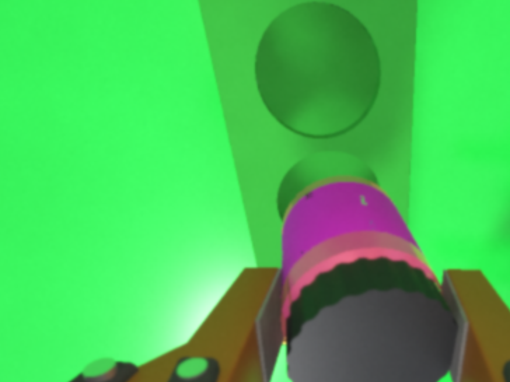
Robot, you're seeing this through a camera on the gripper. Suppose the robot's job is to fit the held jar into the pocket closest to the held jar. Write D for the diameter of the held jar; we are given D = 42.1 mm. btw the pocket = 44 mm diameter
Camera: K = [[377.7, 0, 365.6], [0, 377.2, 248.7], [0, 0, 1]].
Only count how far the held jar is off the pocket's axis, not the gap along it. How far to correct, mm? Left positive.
1.1 mm
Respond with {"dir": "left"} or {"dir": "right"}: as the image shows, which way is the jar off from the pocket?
{"dir": "right"}
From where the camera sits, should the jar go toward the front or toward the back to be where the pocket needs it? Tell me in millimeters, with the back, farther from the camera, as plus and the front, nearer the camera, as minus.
+1.2 mm
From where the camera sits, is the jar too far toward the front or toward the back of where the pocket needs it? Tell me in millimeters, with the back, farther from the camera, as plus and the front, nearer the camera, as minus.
-1.2 mm
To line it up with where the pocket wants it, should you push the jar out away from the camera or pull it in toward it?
Push out
